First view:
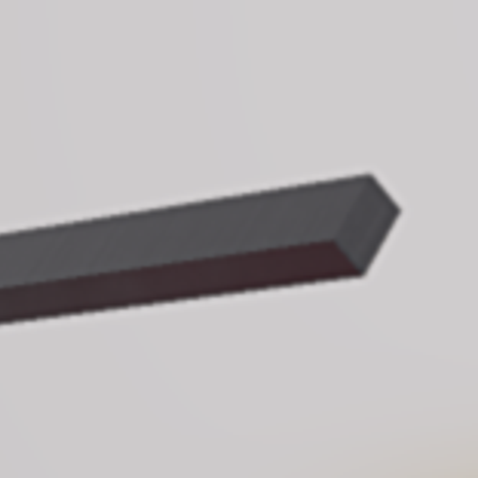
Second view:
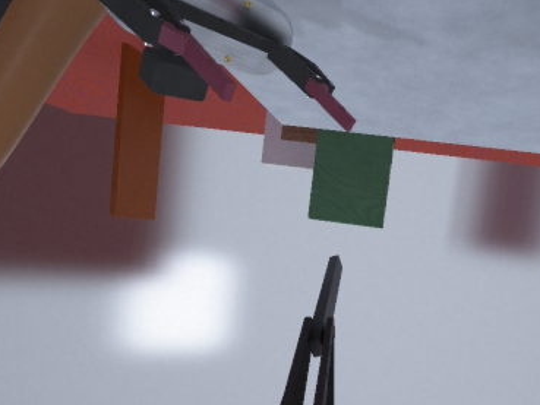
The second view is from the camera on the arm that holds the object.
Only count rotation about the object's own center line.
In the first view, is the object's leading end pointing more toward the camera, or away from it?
toward

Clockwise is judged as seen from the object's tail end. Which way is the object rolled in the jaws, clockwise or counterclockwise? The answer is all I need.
counterclockwise

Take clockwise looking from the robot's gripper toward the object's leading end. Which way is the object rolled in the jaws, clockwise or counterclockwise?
counterclockwise
